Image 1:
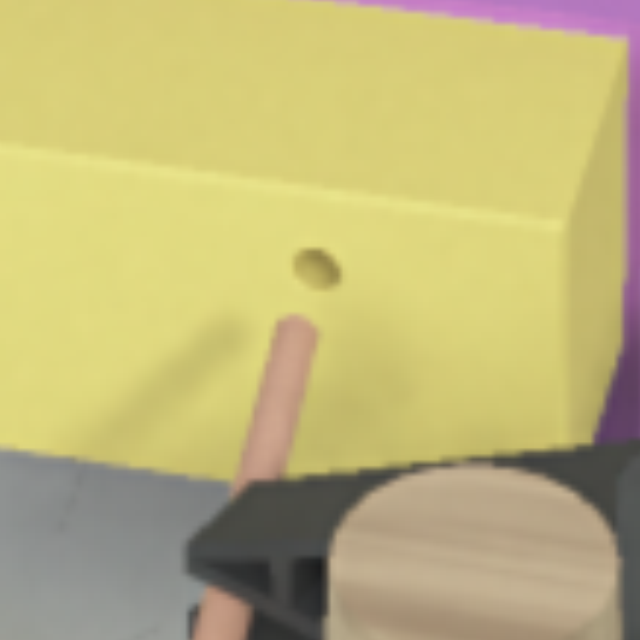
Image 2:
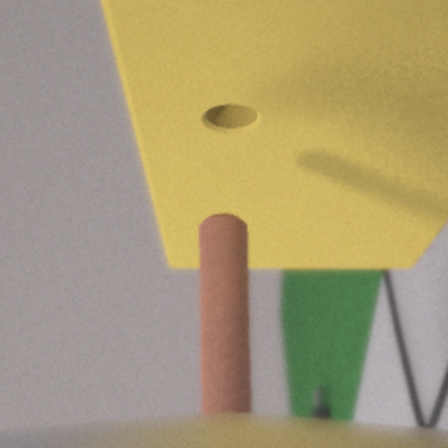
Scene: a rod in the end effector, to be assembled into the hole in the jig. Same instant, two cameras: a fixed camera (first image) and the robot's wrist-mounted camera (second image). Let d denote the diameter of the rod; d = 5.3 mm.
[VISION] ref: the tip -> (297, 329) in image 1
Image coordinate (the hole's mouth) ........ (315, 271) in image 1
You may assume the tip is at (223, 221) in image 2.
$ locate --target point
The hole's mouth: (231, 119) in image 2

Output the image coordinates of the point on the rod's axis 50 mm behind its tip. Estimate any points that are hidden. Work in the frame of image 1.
(220, 631)
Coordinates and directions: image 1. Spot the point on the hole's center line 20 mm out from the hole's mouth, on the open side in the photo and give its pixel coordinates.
(273, 378)
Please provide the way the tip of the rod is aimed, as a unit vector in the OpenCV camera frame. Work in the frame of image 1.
[0.16, -0.46, 0.88]
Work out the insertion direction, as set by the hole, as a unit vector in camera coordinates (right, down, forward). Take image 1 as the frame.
[0.24, -0.43, 0.87]
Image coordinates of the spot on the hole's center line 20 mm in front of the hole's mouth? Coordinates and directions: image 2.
(231, 296)
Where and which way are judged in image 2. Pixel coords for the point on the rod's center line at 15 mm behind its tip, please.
(225, 355)
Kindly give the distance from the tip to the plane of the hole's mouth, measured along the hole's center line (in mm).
11.9 mm
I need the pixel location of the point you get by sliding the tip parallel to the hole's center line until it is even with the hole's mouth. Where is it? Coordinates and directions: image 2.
(223, 116)
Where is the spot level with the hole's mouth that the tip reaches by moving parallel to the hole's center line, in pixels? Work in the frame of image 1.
(322, 266)
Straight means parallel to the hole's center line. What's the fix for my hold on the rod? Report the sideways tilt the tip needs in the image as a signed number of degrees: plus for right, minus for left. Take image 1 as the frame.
5°
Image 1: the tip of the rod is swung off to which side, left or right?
left
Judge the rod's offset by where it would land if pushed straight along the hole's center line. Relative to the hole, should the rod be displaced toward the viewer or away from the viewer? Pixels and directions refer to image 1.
Away from the viewer
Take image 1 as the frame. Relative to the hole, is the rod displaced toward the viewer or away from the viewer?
Toward the viewer
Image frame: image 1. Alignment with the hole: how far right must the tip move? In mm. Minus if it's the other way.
-0.5
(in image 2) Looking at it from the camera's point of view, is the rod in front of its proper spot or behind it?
front
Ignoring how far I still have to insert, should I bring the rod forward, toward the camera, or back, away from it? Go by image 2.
I should bring it back.
